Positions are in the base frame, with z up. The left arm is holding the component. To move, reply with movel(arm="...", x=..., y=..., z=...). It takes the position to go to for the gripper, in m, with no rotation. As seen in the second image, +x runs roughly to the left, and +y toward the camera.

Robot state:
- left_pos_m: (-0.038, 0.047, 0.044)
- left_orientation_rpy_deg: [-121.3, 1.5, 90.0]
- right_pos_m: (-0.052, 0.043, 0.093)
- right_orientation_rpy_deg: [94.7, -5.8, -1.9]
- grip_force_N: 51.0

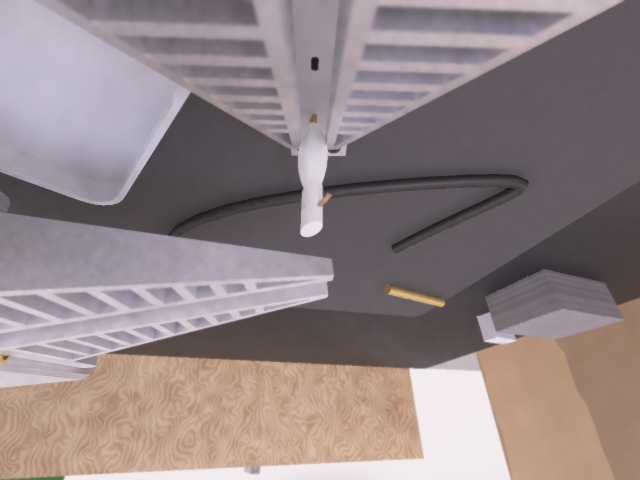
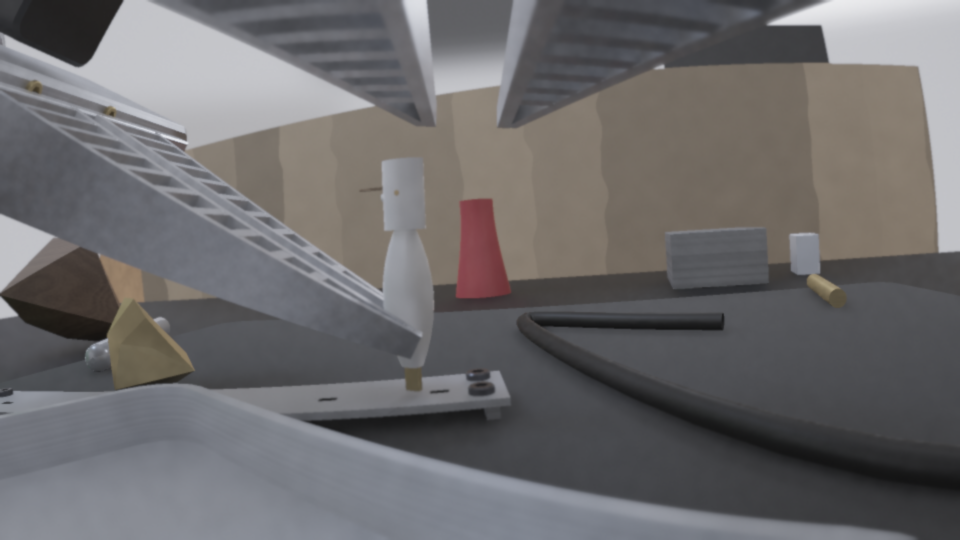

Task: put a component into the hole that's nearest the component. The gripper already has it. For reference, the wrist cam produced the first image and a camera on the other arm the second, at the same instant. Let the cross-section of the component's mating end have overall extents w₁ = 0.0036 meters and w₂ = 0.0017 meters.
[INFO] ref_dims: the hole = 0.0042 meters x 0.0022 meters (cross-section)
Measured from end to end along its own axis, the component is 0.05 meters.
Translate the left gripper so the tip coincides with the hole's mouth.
movel(arm="left", x=-0.044, y=0.047, z=0.043)

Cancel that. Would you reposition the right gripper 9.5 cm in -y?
movel(arm="right", x=-0.052, y=-0.052, z=0.093)

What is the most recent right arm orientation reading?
[94.7, -5.8, -1.9]
